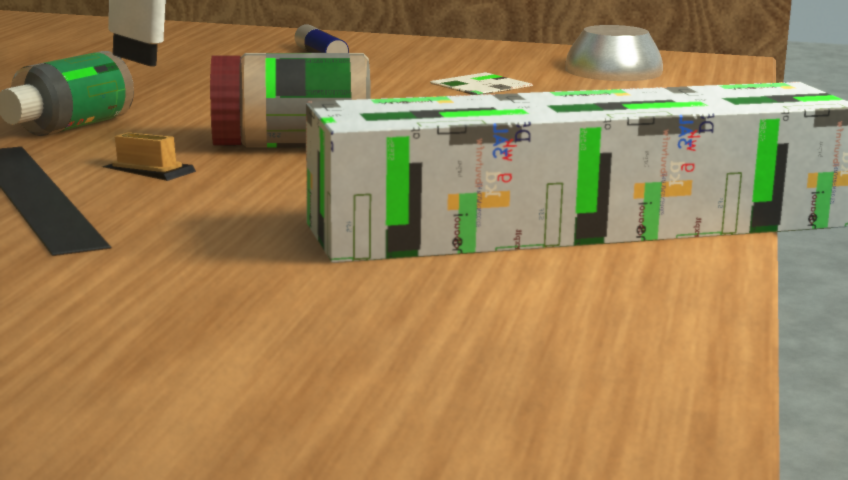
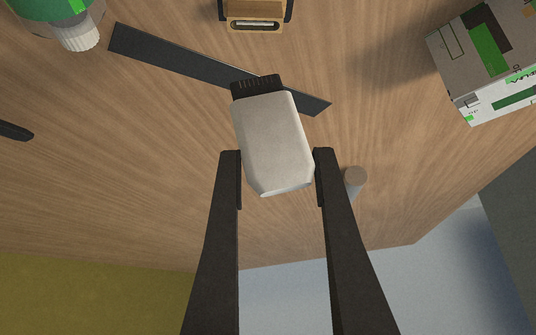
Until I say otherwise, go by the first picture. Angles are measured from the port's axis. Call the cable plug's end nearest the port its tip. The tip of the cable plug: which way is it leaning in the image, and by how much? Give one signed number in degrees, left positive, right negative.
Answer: 8.0°

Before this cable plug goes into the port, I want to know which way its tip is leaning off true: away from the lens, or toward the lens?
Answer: Away from the lens

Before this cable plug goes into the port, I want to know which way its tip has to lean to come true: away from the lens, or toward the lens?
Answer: Toward the lens

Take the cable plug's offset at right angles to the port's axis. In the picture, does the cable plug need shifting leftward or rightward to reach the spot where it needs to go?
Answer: It needs shifting rightward.

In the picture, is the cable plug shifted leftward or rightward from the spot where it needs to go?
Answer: It's shifted leftward.

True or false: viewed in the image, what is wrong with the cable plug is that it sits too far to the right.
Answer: False
